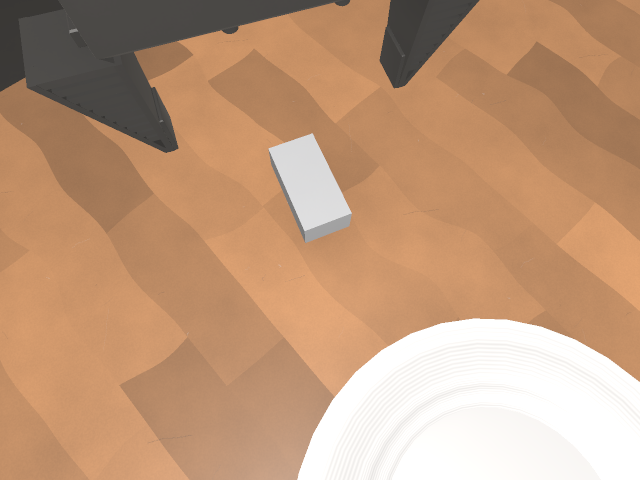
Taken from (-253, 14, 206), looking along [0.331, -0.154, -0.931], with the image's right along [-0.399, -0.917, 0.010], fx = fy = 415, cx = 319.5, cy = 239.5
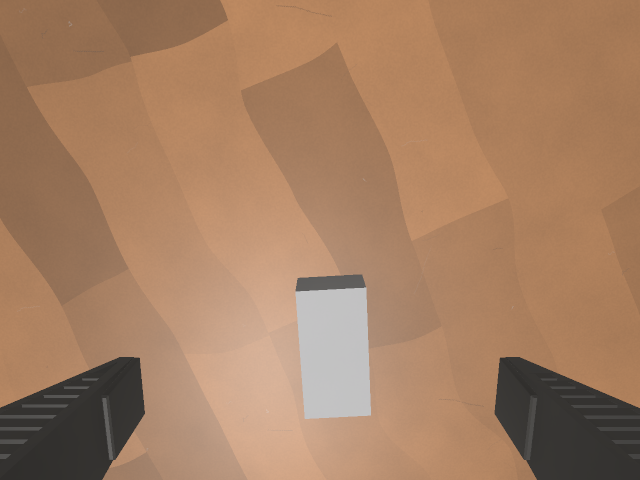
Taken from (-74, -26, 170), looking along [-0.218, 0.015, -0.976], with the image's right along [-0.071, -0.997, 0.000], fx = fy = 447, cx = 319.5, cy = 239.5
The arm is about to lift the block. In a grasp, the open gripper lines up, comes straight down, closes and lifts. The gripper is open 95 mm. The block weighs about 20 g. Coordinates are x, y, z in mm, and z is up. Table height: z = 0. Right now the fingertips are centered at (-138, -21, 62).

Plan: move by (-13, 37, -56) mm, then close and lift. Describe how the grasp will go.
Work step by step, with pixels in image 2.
Open fingertips: (111, 346) and (349, 346)
Their height above the table: 6 mm
Way in: a finger hits the block at (352, 378).
Answer: A finger hits the block on the way in.
